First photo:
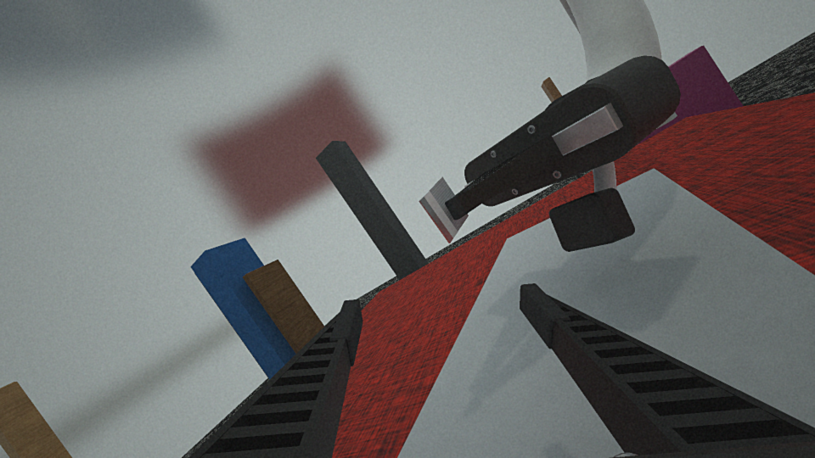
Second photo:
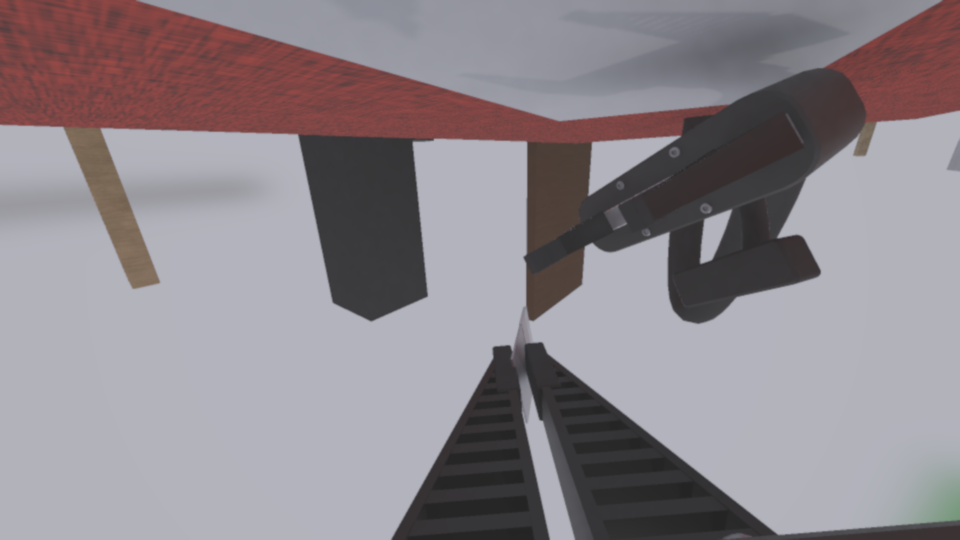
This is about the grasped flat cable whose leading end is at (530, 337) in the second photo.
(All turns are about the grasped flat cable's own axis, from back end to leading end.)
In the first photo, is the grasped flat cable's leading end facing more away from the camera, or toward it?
toward
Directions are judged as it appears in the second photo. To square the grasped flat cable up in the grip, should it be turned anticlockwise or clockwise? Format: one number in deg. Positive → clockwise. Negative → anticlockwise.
8
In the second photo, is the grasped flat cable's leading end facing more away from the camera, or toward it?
away
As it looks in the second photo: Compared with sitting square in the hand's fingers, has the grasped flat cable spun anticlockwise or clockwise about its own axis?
anticlockwise
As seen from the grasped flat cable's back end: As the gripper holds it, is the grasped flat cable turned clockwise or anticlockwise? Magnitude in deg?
anticlockwise, 8 deg
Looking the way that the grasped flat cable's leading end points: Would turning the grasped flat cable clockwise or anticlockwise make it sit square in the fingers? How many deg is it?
clockwise, 8 deg
